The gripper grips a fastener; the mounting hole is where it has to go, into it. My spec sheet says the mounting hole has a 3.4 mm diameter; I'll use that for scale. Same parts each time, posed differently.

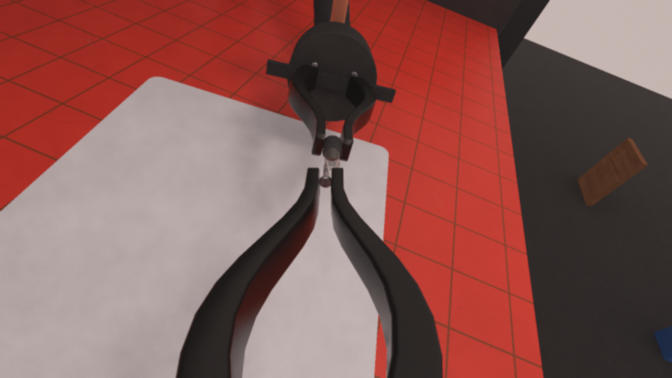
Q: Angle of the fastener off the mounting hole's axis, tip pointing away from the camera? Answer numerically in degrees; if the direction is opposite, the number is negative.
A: 4
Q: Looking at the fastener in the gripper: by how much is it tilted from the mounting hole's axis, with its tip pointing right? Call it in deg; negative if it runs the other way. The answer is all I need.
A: 1
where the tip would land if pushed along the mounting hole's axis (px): (327, 157)

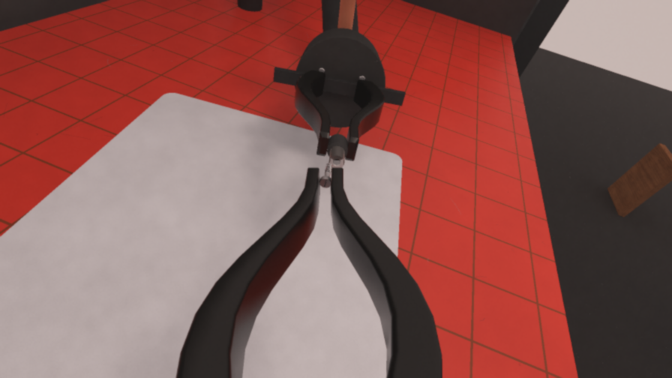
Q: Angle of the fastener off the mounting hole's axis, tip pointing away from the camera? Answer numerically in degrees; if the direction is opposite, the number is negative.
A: -2
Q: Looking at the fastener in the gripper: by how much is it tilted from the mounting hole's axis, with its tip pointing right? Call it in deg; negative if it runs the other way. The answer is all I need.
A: 3
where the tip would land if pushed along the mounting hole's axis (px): (329, 162)

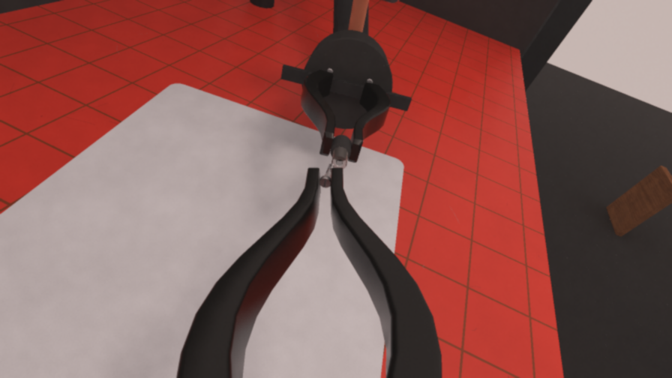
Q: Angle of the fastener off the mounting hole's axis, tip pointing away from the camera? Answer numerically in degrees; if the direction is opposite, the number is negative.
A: -1
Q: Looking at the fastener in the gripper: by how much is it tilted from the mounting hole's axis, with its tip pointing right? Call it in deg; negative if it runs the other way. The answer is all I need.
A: 6
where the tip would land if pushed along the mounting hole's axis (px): (332, 162)

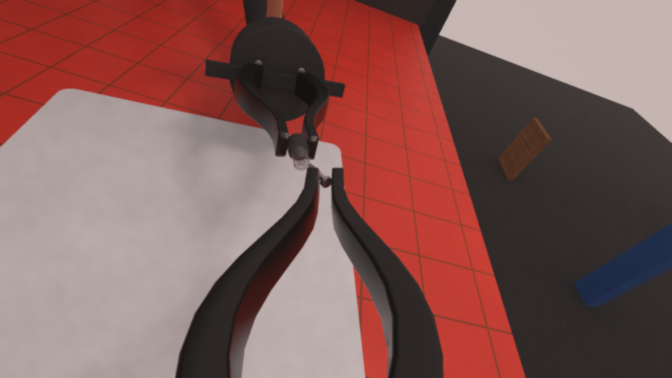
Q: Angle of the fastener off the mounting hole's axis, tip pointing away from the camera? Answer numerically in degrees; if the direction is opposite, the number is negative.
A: -9
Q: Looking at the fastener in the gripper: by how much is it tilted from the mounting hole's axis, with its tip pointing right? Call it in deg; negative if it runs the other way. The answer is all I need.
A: -19
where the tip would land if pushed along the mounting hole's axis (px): (310, 163)

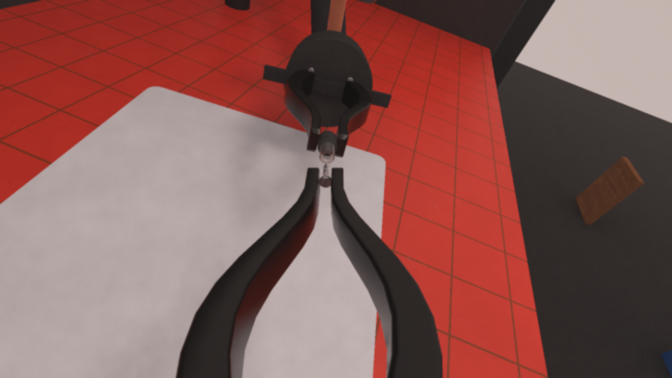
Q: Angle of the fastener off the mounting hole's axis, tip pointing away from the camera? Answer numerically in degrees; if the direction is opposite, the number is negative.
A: 0
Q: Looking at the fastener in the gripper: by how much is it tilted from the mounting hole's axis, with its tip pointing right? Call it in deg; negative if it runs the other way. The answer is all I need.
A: 0
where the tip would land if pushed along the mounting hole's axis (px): (326, 157)

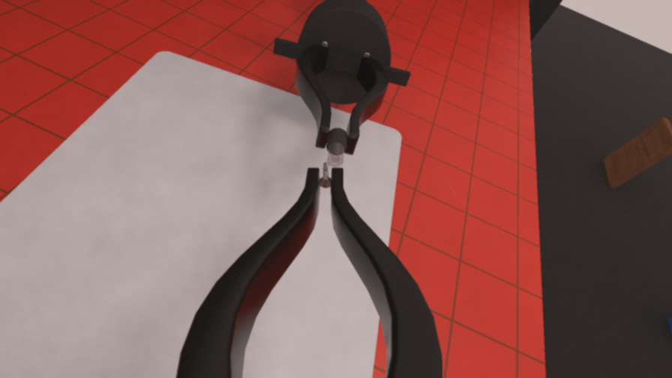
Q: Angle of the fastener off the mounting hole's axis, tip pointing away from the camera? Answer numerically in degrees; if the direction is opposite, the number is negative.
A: 4
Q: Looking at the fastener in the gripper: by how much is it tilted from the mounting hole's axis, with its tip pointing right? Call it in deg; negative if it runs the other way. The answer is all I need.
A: -3
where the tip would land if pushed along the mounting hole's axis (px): (326, 160)
